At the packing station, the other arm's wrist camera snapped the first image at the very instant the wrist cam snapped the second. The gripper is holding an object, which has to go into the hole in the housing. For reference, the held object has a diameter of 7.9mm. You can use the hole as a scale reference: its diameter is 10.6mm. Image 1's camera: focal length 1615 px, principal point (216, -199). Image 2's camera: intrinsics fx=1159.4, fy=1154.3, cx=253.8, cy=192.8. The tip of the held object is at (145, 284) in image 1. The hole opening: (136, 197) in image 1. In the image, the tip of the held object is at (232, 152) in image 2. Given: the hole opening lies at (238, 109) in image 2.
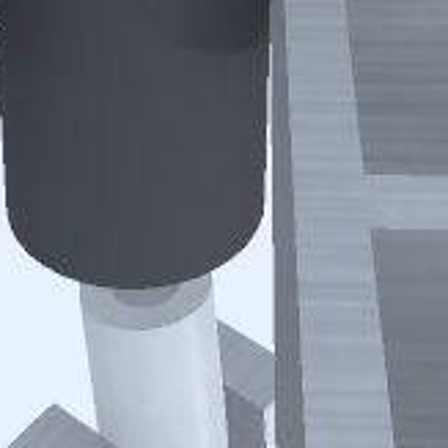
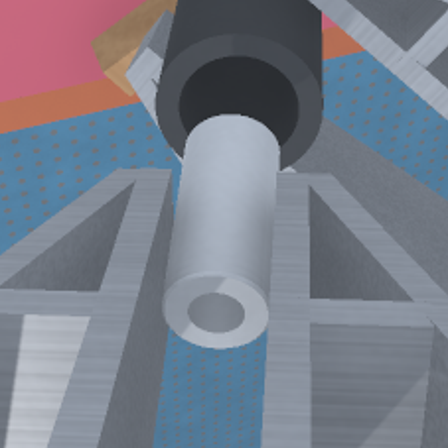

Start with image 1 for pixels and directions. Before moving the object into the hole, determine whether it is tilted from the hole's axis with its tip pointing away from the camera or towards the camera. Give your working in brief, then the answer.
Tip at (145, 284)
10 mm back along its center line: (160, 413)
If it were straight, that would be at (147, 406)
The difference has a component of 8.2 px towards the camera
At about 12.62 px/mm, that's 8.2 / 12.62 = 0.6 mm
Its tail end leans asin(0.6 / 10) = 3° that way, so its tip points away from the camera
=> Away
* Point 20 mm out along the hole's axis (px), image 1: (140, 446)
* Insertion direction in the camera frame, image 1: [0.01, -0.90, -0.44]
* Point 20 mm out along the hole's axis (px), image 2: (224, 244)
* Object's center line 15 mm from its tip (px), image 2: (219, 277)
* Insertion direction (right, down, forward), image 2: [0.04, -0.56, 0.83]
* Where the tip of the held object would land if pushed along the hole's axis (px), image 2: (236, 114)
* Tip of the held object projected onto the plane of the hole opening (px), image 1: (144, 199)
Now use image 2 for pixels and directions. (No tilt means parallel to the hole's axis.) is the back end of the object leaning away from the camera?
yes
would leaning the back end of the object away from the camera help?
no
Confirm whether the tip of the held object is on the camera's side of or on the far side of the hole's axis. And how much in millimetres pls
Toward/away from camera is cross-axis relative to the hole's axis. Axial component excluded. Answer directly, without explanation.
Far side, 0.5 mm
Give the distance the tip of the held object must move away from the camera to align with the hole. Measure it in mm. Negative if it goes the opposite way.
-0.5
